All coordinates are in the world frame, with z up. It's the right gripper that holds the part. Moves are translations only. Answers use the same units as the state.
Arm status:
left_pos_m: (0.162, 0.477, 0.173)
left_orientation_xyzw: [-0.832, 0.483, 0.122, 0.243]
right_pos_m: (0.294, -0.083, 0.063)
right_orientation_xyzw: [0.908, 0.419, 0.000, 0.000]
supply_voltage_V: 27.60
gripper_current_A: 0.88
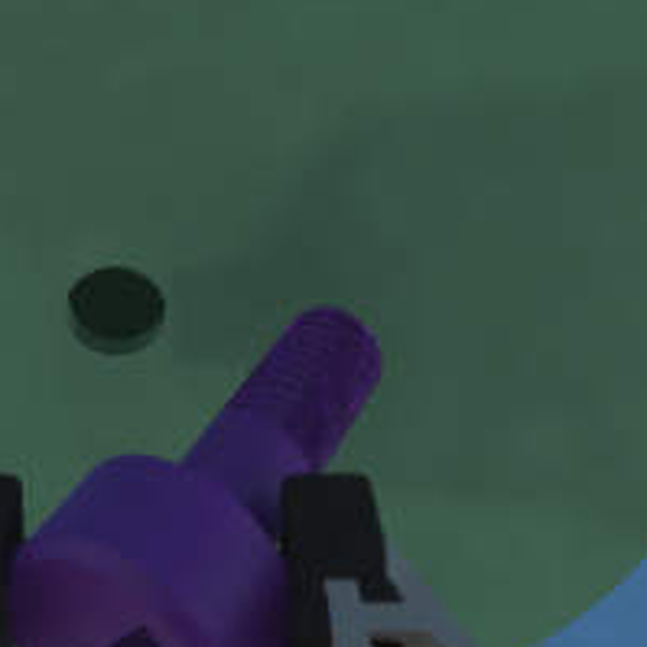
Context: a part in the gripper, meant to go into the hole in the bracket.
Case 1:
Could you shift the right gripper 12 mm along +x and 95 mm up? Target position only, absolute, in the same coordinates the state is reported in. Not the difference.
(0.306, -0.083, 0.158)
